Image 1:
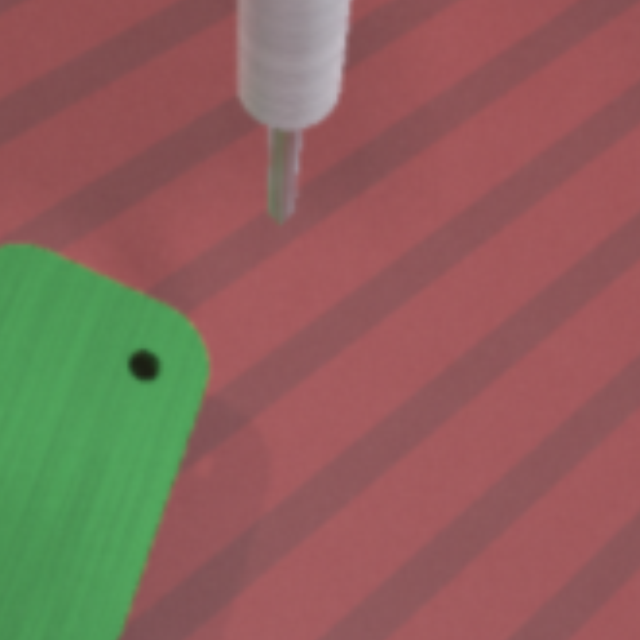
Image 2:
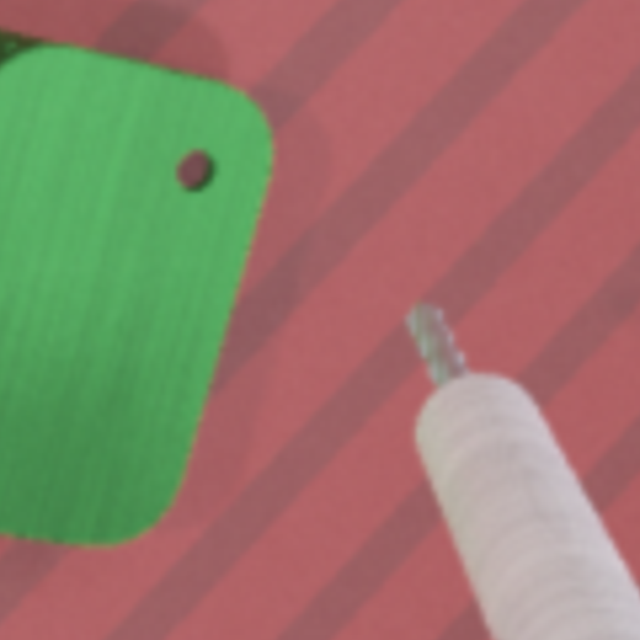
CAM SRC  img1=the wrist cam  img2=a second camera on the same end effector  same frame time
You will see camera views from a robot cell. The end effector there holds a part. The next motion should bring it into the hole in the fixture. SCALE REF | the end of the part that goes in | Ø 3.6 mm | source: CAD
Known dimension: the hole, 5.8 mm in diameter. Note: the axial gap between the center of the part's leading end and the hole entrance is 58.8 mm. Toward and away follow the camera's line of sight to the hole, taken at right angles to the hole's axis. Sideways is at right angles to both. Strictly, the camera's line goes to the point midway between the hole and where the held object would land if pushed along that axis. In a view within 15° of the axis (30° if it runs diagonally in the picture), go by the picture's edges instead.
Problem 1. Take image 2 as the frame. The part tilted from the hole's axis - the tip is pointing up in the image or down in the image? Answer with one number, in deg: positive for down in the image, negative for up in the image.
-12

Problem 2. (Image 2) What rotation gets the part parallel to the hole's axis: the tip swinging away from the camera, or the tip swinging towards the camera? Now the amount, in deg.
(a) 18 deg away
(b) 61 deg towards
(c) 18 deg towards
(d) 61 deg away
c

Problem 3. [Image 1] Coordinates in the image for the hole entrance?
(144, 365)

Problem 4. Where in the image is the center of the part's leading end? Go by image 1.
(279, 223)

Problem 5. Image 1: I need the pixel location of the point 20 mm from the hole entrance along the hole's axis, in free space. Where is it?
(185, 323)

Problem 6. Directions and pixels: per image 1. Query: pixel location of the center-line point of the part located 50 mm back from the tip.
(292, 14)

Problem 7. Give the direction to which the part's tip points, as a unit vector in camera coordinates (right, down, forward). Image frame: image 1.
[0.02, 0.39, 0.92]

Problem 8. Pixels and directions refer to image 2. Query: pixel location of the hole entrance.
(196, 170)

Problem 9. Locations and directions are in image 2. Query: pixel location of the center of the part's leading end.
(417, 303)

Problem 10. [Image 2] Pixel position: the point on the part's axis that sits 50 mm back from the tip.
(508, 497)

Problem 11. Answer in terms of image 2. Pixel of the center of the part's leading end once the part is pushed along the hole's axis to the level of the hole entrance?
(192, 176)

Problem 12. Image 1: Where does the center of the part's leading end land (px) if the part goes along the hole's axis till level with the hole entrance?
(141, 369)

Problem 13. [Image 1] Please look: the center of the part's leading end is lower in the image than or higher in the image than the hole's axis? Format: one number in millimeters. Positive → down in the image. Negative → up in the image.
0.7

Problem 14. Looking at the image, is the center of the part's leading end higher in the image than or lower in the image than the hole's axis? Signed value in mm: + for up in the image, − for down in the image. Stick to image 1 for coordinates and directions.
-0.7
